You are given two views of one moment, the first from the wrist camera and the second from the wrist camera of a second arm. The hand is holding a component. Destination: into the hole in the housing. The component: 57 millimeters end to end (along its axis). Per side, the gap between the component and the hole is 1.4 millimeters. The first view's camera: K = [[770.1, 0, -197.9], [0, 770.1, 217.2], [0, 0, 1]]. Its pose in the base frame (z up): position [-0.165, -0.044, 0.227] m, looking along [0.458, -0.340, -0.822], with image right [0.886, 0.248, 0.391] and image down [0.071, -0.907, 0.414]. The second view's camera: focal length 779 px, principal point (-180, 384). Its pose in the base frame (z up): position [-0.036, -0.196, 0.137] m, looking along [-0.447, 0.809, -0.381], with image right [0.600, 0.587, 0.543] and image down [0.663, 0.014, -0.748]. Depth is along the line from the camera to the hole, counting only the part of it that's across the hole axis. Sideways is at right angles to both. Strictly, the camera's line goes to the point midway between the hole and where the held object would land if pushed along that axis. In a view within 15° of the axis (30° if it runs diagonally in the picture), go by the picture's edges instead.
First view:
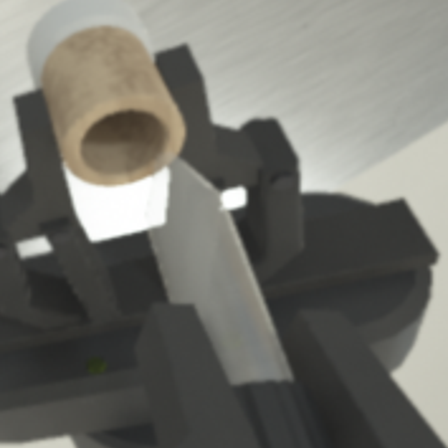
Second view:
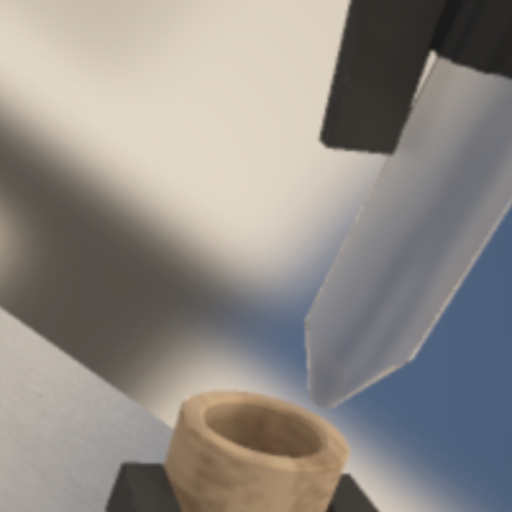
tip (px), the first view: (165, 157)
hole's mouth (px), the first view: (122, 145)
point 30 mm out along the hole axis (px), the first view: (166, 255)
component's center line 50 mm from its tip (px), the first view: (256, 419)
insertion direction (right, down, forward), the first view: [0.07, -0.67, 0.74]
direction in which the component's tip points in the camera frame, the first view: [0.00, -0.82, 0.57]
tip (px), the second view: (322, 400)
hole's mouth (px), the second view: (262, 425)
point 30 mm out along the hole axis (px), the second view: (333, 224)
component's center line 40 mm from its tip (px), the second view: (478, 124)
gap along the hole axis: 5 mm
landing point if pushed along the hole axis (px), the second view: (309, 432)
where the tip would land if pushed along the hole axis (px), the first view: (157, 140)

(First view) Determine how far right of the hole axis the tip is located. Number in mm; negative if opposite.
+6

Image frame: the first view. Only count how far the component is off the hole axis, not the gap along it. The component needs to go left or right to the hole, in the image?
Left

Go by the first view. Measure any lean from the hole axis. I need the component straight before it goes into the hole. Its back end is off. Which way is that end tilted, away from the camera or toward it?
Away from the camera.

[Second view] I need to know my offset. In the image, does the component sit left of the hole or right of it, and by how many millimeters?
Right of it, 6 mm

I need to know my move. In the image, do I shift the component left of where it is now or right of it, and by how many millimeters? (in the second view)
Left of it, 6 mm
